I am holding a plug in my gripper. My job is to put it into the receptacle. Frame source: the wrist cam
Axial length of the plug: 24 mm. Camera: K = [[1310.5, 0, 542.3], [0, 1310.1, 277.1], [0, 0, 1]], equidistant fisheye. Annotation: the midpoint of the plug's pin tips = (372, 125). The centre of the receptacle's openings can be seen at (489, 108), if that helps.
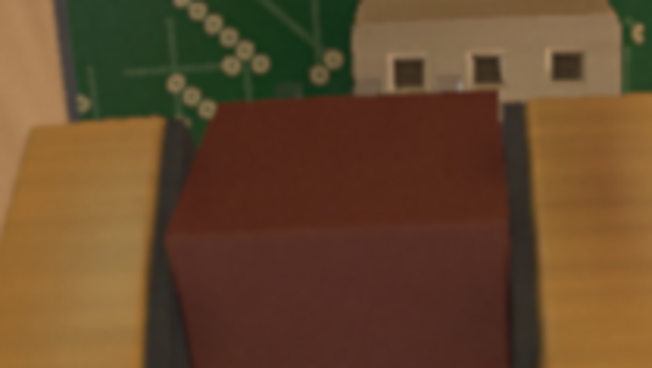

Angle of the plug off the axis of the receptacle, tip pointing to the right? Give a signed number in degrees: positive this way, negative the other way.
1
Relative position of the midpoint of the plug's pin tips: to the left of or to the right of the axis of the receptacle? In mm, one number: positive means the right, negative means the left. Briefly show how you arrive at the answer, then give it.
Tip at (372, 125), receptacle at (489, 108)
Gap along the axis ≈ 0.7 mm
Pushed straight in, it lands at (372, 122)
Its miss has a component of 116.8 px to the left
Scale that way ≈ 15.46 px/mm
Offset = 116.8 / 15.46 = 7.6 mm
Answer: -7.6
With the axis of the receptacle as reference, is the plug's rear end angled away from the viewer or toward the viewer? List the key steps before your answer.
If it were straight, the plug would be seen about 18° from end-on
It's seen about 25° from end-on
Its rear end leans 25 - 18 = 7° away from the viewer, so its tip points toward the viewer
Answer: Away
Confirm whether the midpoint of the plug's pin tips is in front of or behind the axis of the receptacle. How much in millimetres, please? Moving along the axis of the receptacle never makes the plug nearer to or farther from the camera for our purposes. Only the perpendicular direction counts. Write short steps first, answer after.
Tip at (372, 125), receptacle at (489, 108)
Gap along the axis ≈ 0.7 mm
Pushed straight in, it lands at (372, 122)
Its miss has a component of 13.1 px away from the viewer
Scale that way ≈ 14.74 px/mm
Offset = 13.1 / 14.74 = 0.9 mm
Answer: Behind, 0.9 mm
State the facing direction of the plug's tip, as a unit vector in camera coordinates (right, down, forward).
[-0.06, -0.52, 0.85]
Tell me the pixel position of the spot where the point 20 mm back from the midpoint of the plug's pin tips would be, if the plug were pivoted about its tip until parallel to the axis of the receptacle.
(356, 247)
